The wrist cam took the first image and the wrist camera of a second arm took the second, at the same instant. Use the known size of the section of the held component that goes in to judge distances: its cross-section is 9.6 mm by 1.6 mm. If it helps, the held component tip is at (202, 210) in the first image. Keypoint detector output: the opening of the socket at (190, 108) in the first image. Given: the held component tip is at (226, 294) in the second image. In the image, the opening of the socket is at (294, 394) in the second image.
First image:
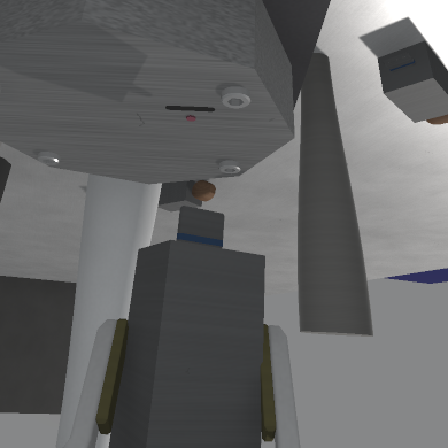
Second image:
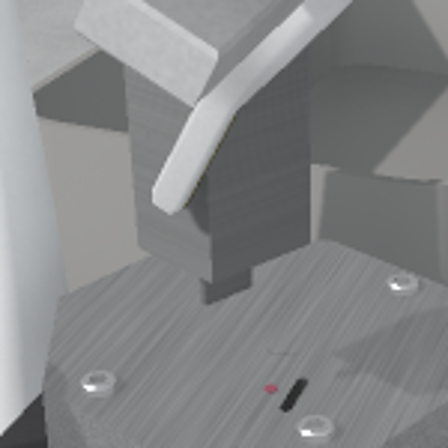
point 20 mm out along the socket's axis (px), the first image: (181, 208)
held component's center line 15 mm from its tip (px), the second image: (222, 200)
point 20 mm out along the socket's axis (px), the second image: (295, 280)
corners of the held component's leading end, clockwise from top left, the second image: (200, 302), (246, 283), (252, 286), (206, 306)
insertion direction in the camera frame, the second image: [0.02, 0.85, 0.52]
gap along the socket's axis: 17.5 mm
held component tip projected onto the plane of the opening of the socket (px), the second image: (228, 394)
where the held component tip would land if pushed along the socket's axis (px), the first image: (207, 130)
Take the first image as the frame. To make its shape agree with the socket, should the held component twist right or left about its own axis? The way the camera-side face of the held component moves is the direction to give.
left
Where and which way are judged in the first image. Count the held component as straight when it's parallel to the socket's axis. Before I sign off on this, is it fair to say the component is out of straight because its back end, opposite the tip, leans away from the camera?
Yes
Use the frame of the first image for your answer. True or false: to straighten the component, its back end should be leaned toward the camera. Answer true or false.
true
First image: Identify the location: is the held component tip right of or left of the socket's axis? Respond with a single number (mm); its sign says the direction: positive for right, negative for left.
4.0
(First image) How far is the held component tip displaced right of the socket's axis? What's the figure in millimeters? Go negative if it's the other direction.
4.0
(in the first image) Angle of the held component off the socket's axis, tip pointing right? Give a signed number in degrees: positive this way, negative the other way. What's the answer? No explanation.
1
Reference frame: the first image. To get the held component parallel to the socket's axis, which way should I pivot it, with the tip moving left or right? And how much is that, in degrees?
1° left
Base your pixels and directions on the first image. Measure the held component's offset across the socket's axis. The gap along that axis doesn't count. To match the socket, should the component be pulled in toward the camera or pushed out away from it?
Pulled in
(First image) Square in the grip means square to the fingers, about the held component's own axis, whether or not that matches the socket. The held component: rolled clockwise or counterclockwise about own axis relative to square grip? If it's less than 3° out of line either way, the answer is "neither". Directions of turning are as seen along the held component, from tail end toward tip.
clockwise
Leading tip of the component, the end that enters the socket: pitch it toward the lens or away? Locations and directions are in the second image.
Away
